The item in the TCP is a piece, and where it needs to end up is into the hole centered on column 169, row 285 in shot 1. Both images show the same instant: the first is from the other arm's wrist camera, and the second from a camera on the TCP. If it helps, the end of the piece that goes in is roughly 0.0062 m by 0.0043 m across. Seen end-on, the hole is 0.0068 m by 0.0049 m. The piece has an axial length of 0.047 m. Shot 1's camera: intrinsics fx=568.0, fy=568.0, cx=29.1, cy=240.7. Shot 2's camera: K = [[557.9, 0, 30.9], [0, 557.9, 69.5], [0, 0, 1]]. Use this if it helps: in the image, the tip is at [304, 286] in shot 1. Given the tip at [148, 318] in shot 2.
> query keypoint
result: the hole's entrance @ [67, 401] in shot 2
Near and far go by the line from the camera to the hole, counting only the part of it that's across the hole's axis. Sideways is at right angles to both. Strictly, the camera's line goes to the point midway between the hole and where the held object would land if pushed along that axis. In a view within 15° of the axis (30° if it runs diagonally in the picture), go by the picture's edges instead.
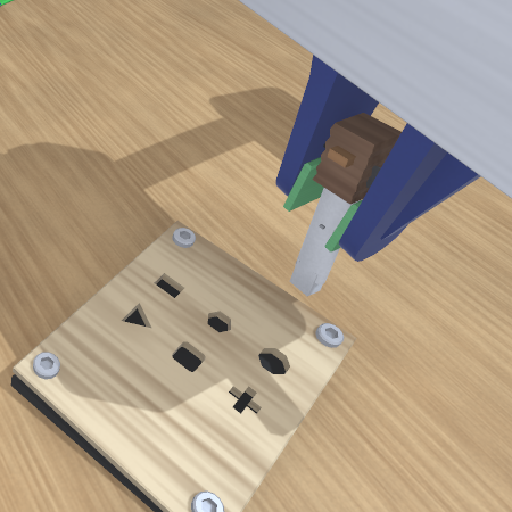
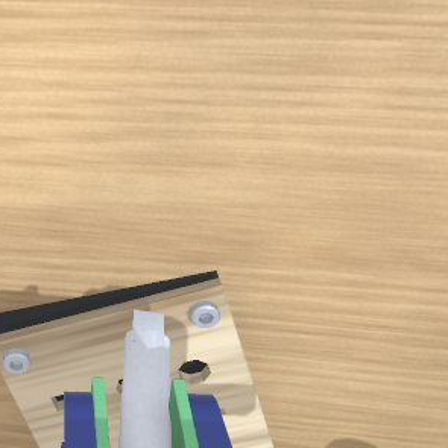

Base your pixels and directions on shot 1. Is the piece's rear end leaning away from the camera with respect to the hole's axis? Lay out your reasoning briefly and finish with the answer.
Tip at [304, 286]
30 mm back along its center line: [341, 195]
If it were straight, that would be at [363, 206]
The difference has a component of 3.1 px away from the camera
At about 2.74 px/mm, that's 3.1 / 2.74 = 1.1 mm
Its rear end leans asin(1.1 / 30) = 2° that way, so its tip points towards the camera
=> yes
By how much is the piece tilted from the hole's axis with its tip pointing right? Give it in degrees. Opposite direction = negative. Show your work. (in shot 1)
Tip at [304, 286]
30 mm back along its center line: [341, 195]
If it were straight, that would be at [363, 206]
The difference has a component of 24.8 px left
At about 4.93 px/mm, that's 24.8 / 4.93 = 5.0 mm
Its rear end leans asin(5.0 / 30) = 10° that way, so its tip points right
=> 10
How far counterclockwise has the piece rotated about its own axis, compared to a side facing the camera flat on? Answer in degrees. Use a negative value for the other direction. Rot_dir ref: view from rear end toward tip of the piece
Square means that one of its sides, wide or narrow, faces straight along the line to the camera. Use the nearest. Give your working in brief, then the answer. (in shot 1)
Across its tip, its midline runs from [295, 279] to [313, 294]
Square to the camera, that would run from [292, 282] to [316, 290]
So it's rolled about 30° clockwise
=> -30
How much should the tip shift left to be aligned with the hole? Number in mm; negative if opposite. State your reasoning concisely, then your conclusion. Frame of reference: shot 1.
Tip at [304, 286], hole at [169, 285]
Gap along the axis ≈ 4.2 mm
Pushed straight in, it lands at [297, 295]
Its miss has a component of 115.6 px right
Scale that way ≈ 3.99 px/mm
Offset = 115.6 / 3.99 = 29.0 mm
=> 29.0
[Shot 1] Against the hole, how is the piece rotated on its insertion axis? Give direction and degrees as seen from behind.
Clockwise 20°
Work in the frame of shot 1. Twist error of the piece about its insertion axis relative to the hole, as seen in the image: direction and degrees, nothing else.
clockwise 20°
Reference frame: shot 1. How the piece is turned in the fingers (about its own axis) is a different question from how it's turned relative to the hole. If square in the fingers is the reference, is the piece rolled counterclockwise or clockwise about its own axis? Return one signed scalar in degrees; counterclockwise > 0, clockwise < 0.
0
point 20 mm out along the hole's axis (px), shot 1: [190, 236]
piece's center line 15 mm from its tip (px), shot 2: [146, 381]
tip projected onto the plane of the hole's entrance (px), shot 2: [145, 303]
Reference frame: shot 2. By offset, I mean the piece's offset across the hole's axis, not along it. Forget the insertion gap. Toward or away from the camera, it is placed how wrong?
Too much toward the camera
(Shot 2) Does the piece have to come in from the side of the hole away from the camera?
No
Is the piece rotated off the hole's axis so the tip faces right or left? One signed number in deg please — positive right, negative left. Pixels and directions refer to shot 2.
10
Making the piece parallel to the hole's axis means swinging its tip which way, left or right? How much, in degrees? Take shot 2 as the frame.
10° left
